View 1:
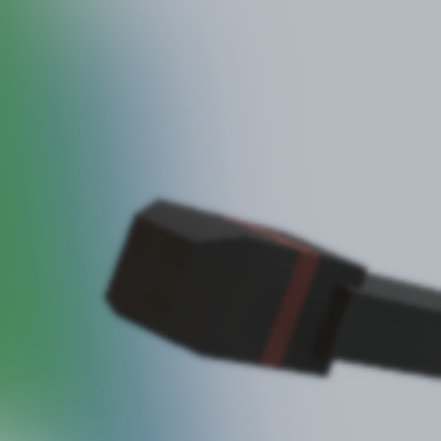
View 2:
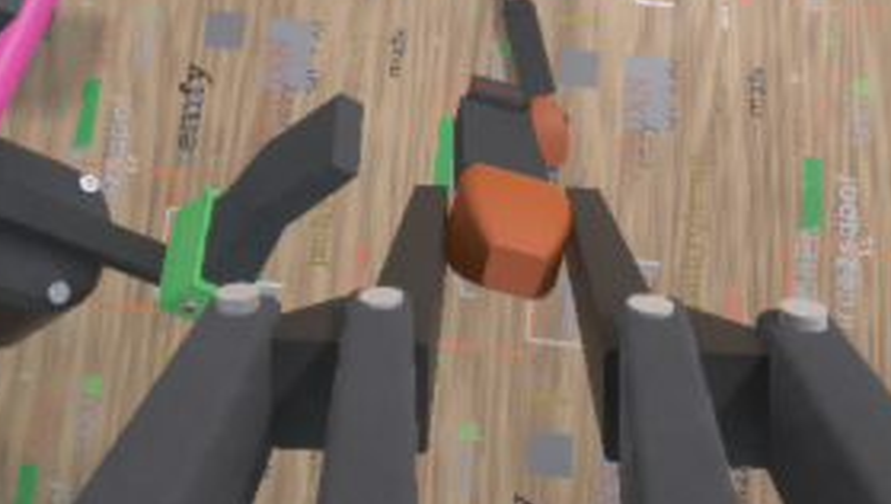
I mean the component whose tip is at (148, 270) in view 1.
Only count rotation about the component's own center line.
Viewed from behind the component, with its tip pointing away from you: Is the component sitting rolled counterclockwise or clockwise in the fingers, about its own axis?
clockwise
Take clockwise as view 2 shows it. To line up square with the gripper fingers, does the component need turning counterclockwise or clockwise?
counterclockwise
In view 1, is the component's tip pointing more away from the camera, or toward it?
toward
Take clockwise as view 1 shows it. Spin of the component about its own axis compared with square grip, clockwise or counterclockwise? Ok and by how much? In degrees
counterclockwise, 15°
